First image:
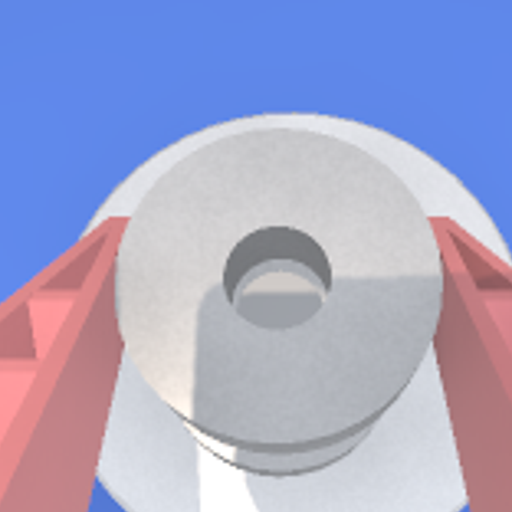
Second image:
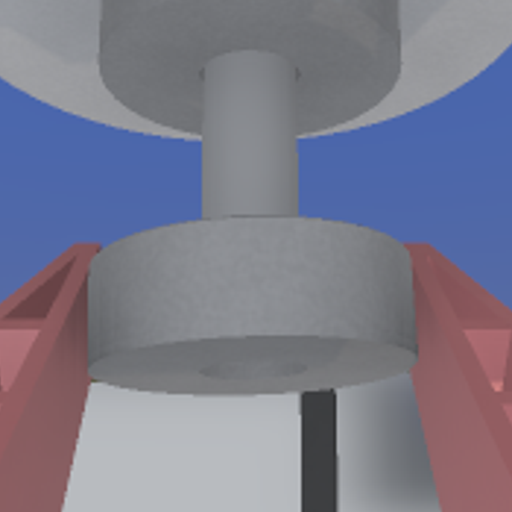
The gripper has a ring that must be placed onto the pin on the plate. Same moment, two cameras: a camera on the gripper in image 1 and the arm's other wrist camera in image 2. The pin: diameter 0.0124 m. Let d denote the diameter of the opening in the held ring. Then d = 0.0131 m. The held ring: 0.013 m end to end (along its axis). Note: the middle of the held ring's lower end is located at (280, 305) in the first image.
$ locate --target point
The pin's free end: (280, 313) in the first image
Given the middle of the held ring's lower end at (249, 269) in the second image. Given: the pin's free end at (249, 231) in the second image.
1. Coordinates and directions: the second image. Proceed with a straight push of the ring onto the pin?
Yes. It's lined up and straight, so slide it straight on.
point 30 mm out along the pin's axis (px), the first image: (280, 242)
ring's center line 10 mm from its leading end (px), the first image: (278, 283)
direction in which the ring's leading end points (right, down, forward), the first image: [0.03, 0.30, 0.95]
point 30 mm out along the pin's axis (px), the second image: (249, 472)
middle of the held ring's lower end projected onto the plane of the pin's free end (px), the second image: (249, 230)
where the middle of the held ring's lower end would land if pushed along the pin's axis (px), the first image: (280, 314)
